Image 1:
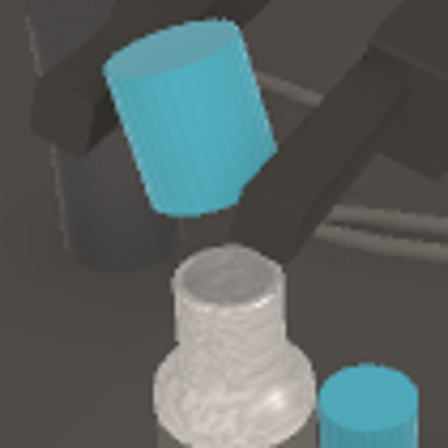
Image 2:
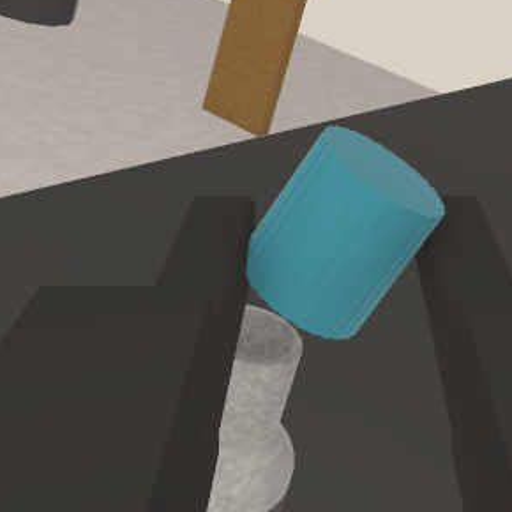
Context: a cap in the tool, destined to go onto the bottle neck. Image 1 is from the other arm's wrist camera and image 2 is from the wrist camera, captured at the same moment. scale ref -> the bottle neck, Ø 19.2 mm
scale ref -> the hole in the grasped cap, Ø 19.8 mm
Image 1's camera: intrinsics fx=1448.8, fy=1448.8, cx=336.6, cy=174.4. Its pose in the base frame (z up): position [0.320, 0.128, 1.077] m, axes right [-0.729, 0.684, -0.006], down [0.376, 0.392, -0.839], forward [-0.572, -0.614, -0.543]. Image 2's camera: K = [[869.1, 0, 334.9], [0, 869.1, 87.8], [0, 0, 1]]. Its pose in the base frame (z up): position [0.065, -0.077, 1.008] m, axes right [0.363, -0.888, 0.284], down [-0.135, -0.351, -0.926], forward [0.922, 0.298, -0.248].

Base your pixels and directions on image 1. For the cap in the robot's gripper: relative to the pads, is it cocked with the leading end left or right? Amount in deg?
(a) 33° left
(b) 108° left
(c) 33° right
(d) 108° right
c
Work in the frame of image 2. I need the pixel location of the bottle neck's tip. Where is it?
[252, 332]
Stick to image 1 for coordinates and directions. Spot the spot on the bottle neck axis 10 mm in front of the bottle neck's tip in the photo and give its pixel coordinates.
[225, 229]
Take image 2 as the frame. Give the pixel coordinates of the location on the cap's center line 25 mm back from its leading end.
[383, 172]
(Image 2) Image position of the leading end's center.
[300, 288]
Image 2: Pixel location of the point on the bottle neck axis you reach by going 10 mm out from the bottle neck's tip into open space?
[266, 283]
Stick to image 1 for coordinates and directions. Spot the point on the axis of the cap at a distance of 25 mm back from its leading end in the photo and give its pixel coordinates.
[172, 50]
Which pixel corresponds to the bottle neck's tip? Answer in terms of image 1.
[228, 276]
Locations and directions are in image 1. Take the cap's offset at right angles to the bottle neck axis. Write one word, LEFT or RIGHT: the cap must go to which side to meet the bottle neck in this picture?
RIGHT
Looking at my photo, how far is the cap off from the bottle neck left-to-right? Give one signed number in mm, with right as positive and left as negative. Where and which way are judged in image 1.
-1 mm
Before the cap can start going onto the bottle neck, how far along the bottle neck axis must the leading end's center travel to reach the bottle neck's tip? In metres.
0.014 m
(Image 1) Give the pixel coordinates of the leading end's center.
[216, 182]
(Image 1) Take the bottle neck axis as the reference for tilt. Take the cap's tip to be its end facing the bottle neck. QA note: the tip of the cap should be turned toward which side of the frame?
Left
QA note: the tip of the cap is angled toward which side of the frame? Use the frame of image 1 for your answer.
Right
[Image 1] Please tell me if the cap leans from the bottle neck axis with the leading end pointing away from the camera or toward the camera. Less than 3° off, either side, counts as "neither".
toward
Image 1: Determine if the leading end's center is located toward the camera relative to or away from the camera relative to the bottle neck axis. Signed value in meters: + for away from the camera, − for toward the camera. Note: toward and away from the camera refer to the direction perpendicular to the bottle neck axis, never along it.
+0.008
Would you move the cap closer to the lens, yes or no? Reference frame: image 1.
Yes
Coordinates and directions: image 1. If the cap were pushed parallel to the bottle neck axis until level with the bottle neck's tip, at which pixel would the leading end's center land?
[220, 249]
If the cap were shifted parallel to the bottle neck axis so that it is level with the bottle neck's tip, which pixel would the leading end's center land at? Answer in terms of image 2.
[277, 360]
